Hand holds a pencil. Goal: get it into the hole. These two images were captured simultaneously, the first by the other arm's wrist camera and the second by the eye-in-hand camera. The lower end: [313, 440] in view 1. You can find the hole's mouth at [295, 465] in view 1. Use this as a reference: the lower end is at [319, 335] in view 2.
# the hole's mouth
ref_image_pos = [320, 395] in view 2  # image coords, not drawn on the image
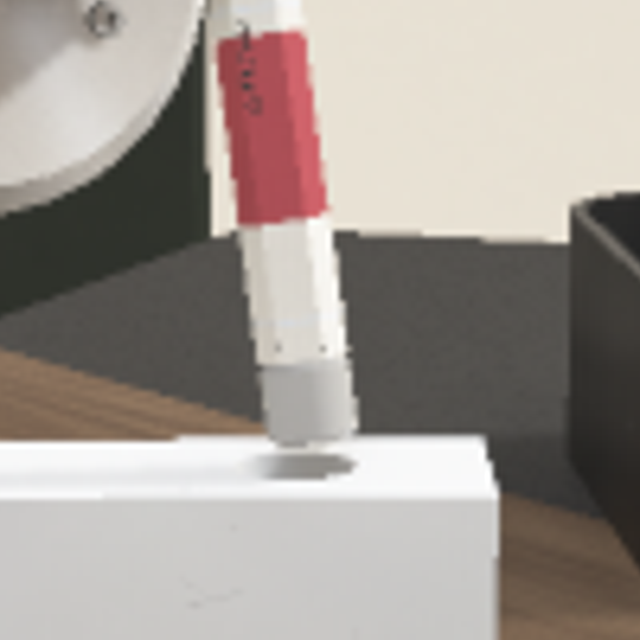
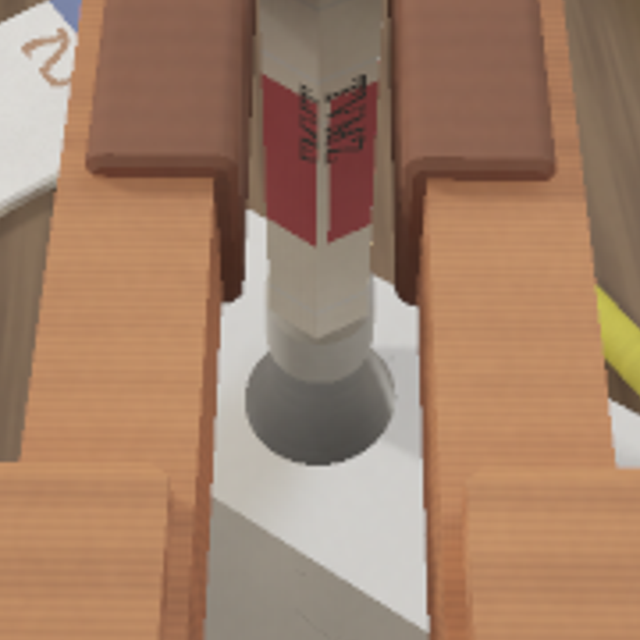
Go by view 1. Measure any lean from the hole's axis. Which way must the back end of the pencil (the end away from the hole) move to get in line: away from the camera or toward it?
Toward it

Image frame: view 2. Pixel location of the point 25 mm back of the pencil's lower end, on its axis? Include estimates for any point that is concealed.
[320, 195]

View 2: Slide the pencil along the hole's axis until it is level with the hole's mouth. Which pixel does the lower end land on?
[321, 359]

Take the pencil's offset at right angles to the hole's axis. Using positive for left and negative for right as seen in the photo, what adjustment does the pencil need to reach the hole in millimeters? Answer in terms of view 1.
+2 mm

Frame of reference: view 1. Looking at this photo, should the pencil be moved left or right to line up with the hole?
It should be moved left.

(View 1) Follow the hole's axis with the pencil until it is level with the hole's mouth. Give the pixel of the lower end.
[314, 472]

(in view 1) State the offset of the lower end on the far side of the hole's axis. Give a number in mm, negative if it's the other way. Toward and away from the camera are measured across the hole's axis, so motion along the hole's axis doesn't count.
-3

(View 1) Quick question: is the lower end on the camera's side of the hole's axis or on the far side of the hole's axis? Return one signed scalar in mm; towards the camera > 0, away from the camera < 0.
3

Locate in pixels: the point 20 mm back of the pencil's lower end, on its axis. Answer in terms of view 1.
[290, 266]

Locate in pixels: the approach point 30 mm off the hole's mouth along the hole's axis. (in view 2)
[304, 183]

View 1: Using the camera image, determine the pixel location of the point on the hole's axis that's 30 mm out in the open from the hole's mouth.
[293, 206]

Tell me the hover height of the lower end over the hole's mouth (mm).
4

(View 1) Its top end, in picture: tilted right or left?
left

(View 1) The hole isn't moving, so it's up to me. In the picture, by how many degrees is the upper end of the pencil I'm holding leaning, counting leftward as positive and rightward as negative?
7°
